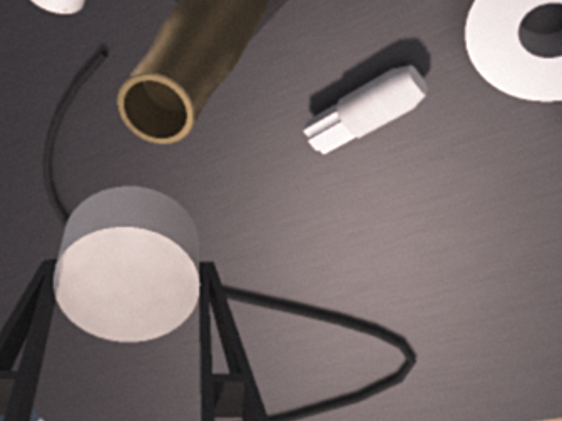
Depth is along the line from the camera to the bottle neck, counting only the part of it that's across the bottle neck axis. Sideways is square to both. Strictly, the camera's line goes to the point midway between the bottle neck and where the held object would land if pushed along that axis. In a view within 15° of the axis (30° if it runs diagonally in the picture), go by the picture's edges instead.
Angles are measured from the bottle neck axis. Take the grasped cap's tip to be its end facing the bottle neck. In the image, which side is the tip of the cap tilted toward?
Left
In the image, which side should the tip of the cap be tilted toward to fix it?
Right
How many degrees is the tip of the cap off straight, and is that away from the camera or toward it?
12.6°, away from the camera
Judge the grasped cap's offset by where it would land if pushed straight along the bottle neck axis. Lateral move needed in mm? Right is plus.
-10.9 mm
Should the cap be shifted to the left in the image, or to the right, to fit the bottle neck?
It should be shifted to the left.
